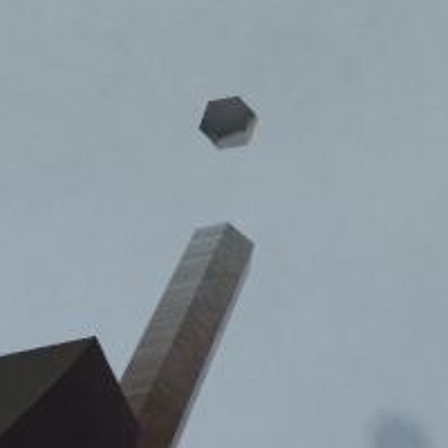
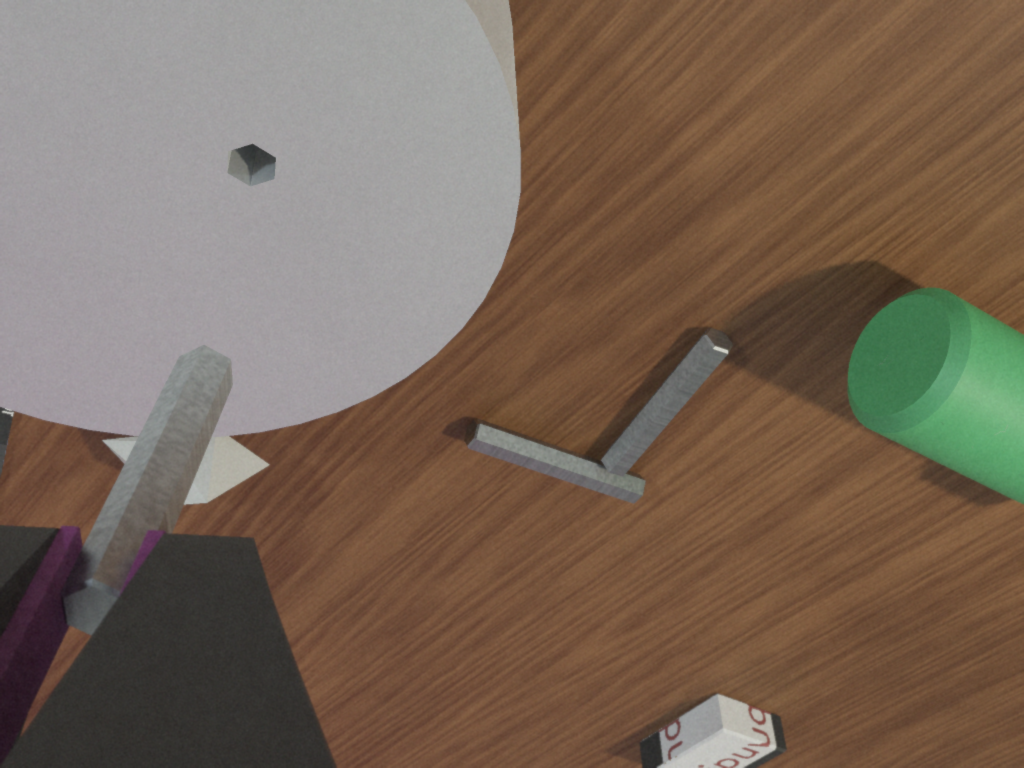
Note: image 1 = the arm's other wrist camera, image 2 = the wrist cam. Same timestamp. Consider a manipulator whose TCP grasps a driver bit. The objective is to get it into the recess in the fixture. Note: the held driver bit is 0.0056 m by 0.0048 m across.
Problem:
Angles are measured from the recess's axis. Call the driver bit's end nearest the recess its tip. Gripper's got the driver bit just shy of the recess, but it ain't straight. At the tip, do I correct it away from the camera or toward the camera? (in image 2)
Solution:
Toward

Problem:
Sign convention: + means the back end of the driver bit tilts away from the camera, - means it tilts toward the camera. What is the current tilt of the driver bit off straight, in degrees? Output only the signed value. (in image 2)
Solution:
-16

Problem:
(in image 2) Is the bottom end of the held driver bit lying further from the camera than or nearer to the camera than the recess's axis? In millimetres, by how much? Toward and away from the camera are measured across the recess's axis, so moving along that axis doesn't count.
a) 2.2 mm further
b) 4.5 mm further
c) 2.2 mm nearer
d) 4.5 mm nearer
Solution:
c

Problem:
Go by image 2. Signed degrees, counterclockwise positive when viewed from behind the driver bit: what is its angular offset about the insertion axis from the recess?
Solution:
+8

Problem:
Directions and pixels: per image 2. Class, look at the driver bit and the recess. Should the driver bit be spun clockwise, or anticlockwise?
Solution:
clockwise

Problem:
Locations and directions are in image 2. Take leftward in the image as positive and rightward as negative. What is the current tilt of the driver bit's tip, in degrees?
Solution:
-7°

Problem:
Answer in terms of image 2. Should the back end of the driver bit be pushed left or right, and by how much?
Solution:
Right, 7°

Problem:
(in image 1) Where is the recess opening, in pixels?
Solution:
(228, 123)

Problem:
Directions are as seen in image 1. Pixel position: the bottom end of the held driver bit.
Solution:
(223, 248)

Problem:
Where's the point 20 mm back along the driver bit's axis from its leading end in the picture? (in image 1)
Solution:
(160, 387)

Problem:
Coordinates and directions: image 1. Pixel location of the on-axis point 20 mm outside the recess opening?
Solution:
(239, 182)

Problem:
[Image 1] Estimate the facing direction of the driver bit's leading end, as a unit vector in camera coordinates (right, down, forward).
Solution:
[0.01, -0.50, 0.87]

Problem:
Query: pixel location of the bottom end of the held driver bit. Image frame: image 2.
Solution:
(206, 369)

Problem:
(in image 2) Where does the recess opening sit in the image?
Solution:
(251, 165)

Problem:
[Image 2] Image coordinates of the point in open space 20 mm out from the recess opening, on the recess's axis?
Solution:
(231, 285)

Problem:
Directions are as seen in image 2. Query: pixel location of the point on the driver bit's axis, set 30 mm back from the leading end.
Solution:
(115, 569)

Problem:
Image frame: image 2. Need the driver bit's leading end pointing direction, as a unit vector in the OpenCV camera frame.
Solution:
[0.01, -0.50, 0.87]

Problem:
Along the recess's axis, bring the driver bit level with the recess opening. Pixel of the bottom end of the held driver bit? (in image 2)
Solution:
(245, 148)

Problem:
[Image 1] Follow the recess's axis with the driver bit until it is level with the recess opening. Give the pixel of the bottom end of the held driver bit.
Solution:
(208, 133)

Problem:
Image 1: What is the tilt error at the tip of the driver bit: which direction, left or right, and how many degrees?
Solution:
Right, 16°

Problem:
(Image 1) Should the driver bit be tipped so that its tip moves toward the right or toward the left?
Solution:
Its tip should move toward the left.
